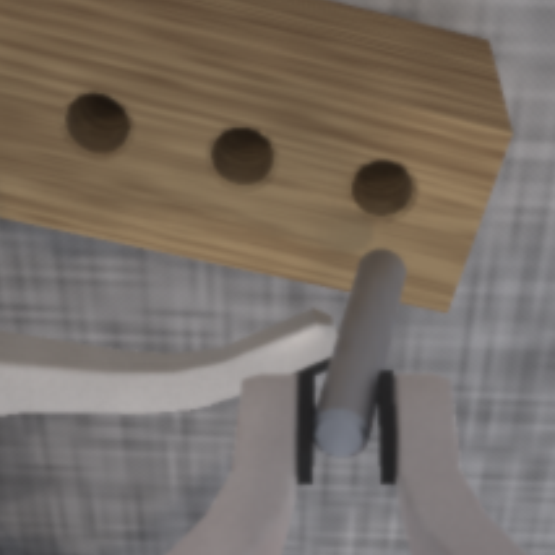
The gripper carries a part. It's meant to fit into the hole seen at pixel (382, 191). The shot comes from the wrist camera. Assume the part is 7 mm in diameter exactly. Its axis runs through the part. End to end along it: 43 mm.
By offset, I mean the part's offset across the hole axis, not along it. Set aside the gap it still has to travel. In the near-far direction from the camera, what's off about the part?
It's too far from the camera.
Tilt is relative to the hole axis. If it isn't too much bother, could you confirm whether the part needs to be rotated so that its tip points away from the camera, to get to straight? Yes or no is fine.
No
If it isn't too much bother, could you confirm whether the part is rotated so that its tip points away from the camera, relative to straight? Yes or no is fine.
Yes
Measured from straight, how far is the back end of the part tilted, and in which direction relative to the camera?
4.2°, toward the camera
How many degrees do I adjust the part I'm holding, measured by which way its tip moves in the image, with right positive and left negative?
-8.0°
